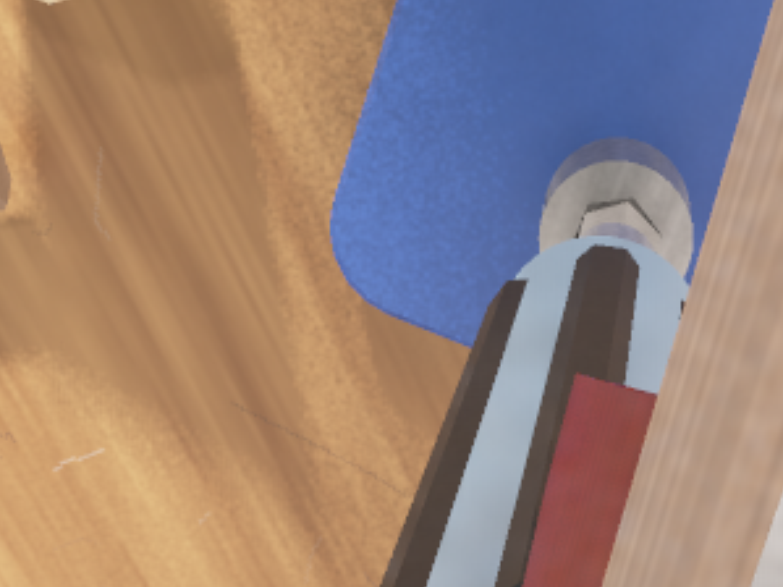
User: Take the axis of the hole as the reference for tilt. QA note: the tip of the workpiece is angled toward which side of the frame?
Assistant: Right
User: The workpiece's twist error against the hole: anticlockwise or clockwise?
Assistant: The twist error is anticlockwise.
